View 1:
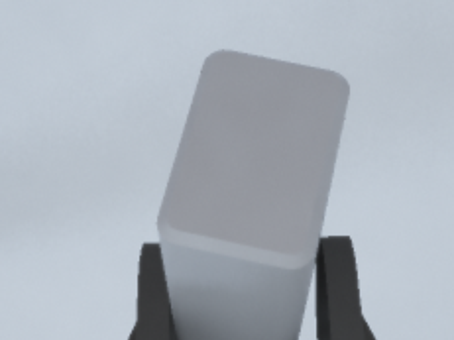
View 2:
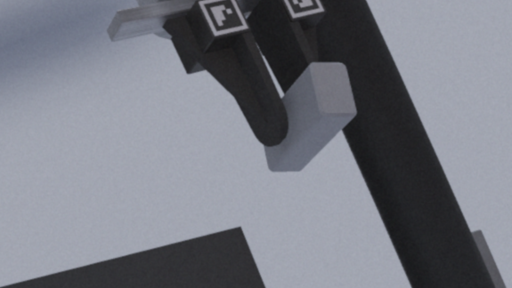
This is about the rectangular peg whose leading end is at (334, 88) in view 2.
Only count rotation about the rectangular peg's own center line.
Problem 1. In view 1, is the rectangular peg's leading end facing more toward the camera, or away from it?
toward

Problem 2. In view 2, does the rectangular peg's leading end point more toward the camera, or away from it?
toward

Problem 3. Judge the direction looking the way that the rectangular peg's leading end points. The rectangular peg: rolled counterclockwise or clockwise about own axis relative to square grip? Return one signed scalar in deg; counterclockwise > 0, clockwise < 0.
15

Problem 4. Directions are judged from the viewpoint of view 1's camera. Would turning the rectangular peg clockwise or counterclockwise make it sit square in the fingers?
counterclockwise

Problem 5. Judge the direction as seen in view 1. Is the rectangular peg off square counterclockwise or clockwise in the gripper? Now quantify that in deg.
clockwise, 15°

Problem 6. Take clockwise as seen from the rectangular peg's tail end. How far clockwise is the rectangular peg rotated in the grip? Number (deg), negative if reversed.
-15
